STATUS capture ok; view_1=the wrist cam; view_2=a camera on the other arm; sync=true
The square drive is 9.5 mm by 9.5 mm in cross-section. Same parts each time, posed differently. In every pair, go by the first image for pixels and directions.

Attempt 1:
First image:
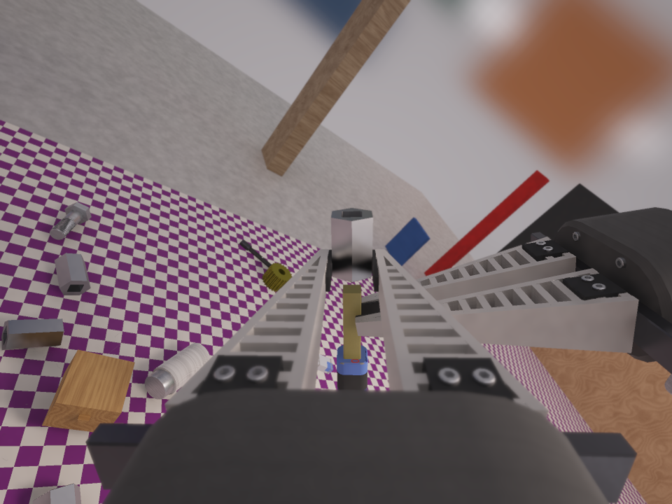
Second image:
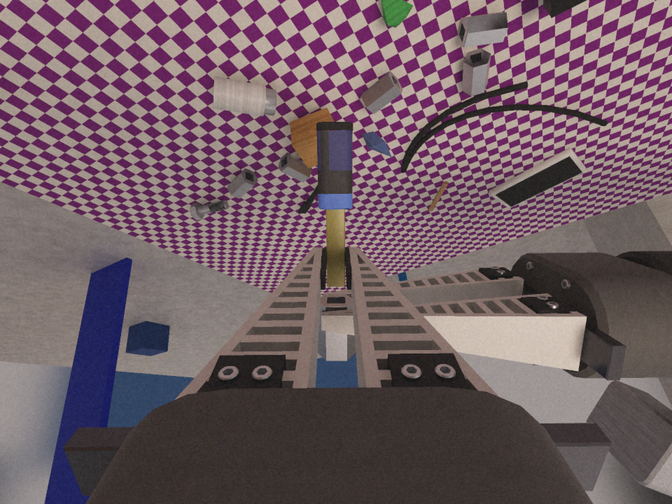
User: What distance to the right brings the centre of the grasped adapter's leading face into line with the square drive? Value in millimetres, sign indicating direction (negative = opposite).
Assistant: 0.0
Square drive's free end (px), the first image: (352, 288)
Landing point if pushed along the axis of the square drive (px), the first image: (352, 288)
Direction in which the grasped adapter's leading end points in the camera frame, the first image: [0.02, 0.93, 0.38]

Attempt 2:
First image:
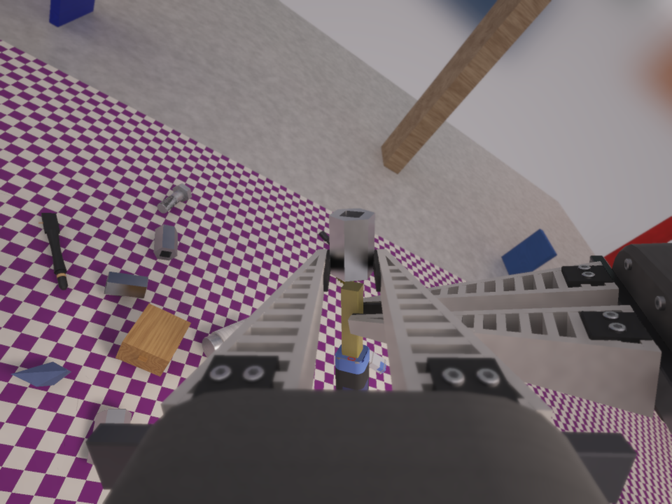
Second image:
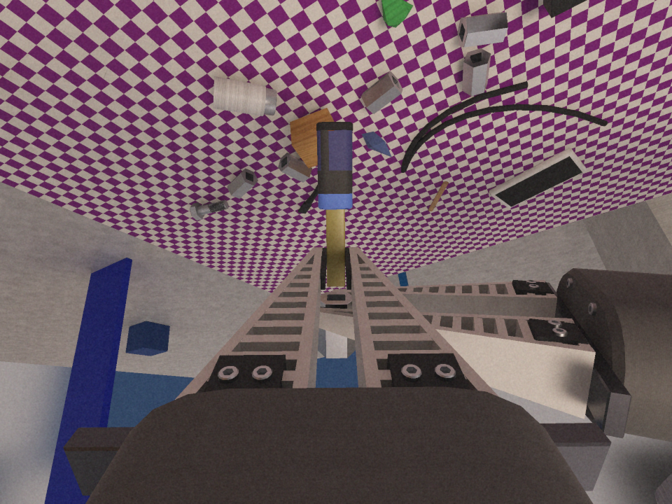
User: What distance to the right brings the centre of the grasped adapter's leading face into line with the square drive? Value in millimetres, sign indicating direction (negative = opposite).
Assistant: 0.0
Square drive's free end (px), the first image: (352, 286)
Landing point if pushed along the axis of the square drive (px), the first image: (352, 286)
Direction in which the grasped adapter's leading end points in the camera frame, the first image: [0.02, 0.93, 0.38]

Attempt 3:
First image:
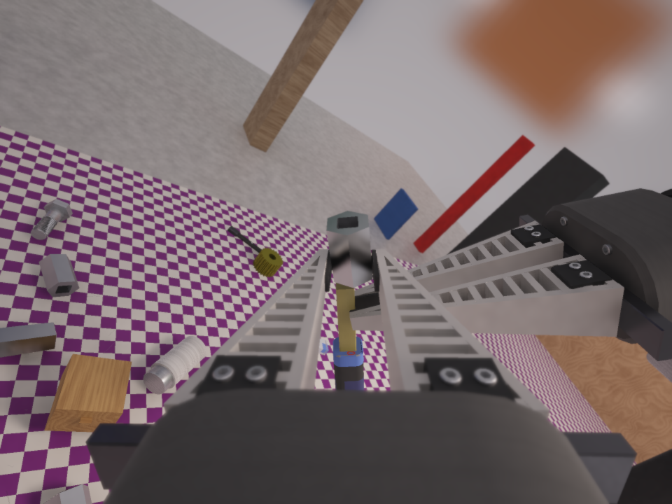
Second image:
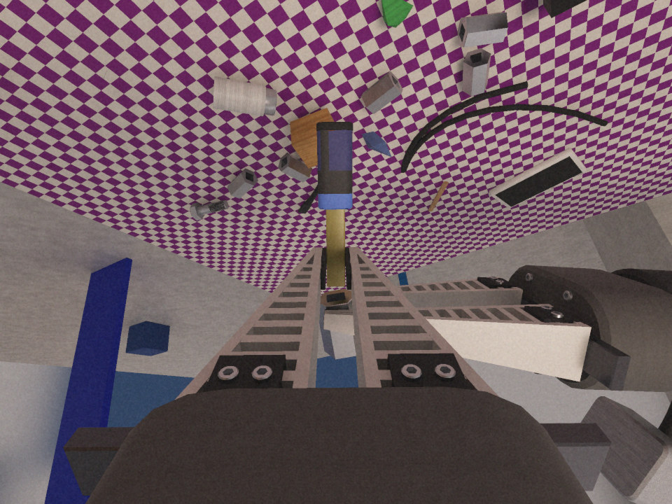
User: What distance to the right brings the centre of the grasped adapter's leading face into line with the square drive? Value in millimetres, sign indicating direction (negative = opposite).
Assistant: -4.5
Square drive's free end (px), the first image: (344, 284)
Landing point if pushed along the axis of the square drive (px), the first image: (353, 283)
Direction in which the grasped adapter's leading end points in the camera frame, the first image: [0.11, 0.81, 0.57]

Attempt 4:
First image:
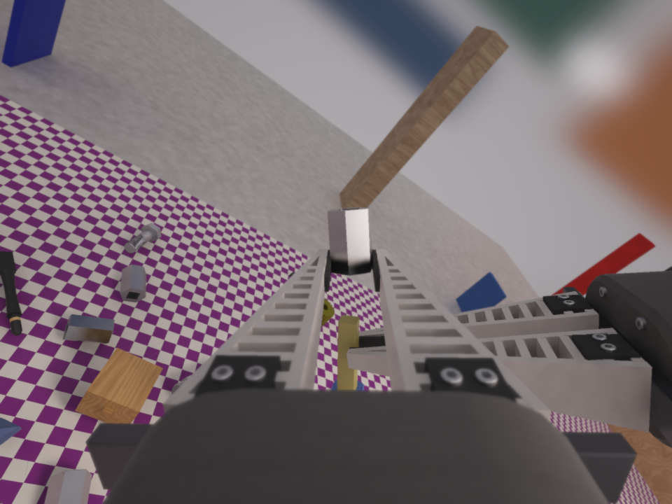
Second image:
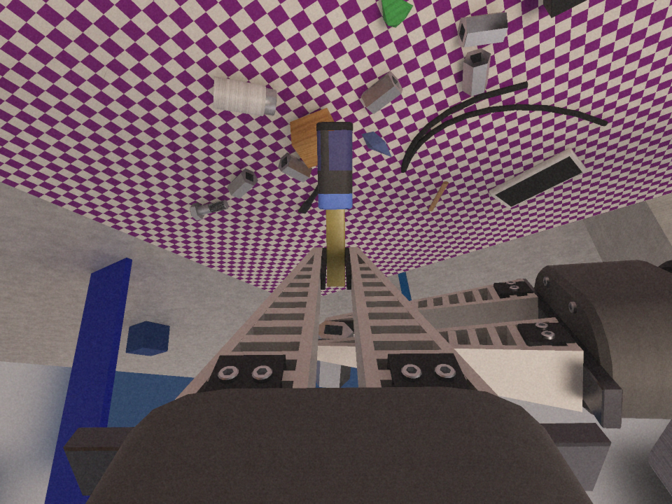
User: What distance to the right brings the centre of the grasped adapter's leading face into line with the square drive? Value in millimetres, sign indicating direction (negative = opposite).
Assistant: -1.1
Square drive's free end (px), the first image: (349, 319)
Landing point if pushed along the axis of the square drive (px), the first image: (351, 318)
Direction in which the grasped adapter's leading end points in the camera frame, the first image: [0.06, 0.98, 0.18]

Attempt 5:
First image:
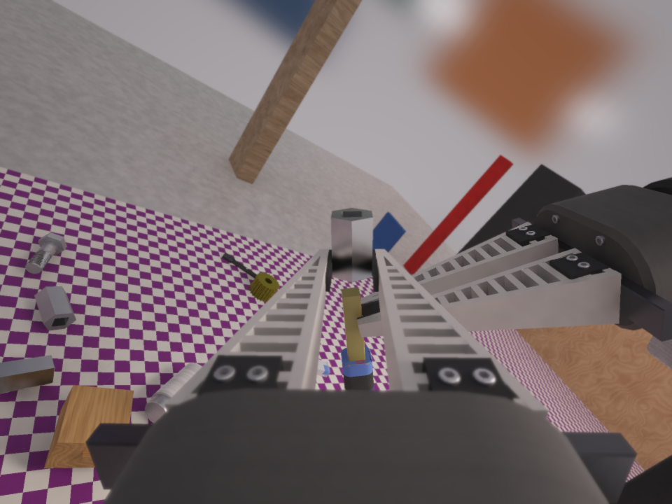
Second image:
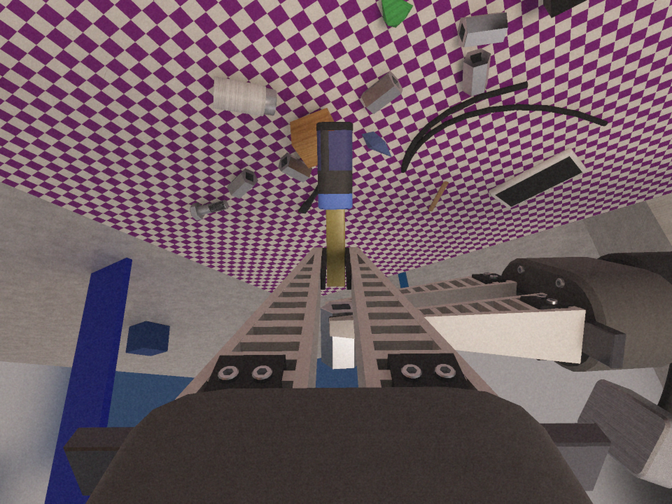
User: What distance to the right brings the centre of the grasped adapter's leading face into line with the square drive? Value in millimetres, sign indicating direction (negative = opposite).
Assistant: -1.5
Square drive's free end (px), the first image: (350, 292)
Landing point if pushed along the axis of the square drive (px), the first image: (353, 294)
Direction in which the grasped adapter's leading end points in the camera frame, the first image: [0.02, 0.93, 0.38]
